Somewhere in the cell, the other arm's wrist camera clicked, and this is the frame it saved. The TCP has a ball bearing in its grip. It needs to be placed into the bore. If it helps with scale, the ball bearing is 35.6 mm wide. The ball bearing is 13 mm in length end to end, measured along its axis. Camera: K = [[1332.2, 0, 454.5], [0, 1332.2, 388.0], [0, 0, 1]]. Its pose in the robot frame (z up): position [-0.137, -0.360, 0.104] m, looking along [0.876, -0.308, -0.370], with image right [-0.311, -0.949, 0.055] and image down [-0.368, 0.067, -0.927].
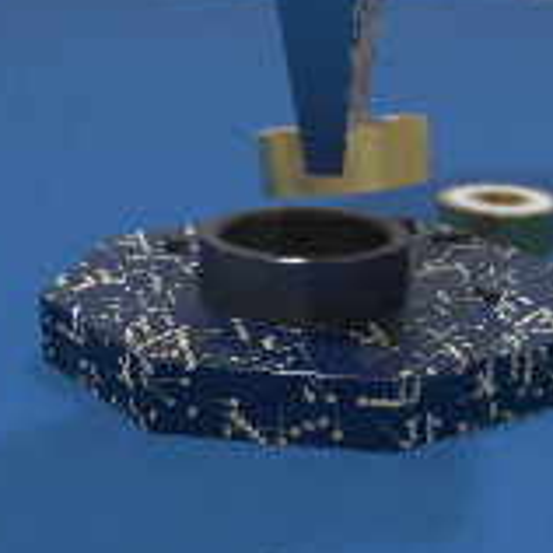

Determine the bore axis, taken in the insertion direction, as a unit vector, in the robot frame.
[0.00, 0.00, -1.00]
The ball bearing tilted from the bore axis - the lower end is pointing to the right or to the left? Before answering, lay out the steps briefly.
Lower end at (348, 186)
10 mm back along its center line: (342, 137)
If it were straight, that would be at (349, 138)
The difference has a component of 6.9 px to the left
At about 4.84 px/mm, that's 6.9 / 4.84 = 1.4 mm
Its upper end leans asin(1.4 / 10) = 8° that way, so its lower end points to the right
=> right
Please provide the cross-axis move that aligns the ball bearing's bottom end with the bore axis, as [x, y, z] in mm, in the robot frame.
[2.8, 8.4, 0.0]
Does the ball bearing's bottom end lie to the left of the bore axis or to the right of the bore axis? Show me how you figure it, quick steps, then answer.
Lower end at (348, 186), bore at (305, 231)
Gap along the axis ≈ 10.2 mm
Pushed straight in, it lands at (347, 233)
Its miss has a component of 41.8 px to the right
Scale that way ≈ 4.73 px/mm
Offset = 41.8 / 4.73 = 8.8 mm
=> right
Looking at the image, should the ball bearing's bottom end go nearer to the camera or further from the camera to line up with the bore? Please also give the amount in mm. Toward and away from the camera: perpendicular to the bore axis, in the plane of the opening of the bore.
Hard to tell from this view: somewhere between 4.0 mm nearer and 8.0 mm further. A closer look or another angle would help.
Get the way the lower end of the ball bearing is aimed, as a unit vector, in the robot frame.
[-0.17, -0.11, -0.98]
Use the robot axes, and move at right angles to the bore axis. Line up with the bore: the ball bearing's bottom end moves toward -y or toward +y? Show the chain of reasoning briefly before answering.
Move to the right ≈ -8.8 mm, along [-0.23, -0.97, 0.00]
Move further from the camera ≈ 0.8 mm, along [0.97, -0.23, 0.00]
y: -8.8 × -0.97 + 0.8 × -0.23 = 8.4 mm
=> +y
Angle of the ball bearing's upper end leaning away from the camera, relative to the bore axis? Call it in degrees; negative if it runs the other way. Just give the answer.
+8
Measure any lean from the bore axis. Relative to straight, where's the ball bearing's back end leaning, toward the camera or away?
It's leaning away from the camera.
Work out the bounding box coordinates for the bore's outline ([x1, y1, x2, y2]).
[218, 209, 389, 255]
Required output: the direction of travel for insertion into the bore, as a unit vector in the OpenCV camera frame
[-0.05, 0.93, 0.37]
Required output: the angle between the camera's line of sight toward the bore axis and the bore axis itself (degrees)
75°
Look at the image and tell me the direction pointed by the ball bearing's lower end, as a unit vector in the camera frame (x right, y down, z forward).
[0.10, 0.96, 0.24]
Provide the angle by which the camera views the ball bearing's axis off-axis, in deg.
85°
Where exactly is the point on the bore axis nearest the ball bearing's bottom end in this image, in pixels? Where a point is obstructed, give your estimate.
(305, 183)
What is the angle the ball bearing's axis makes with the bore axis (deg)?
12°
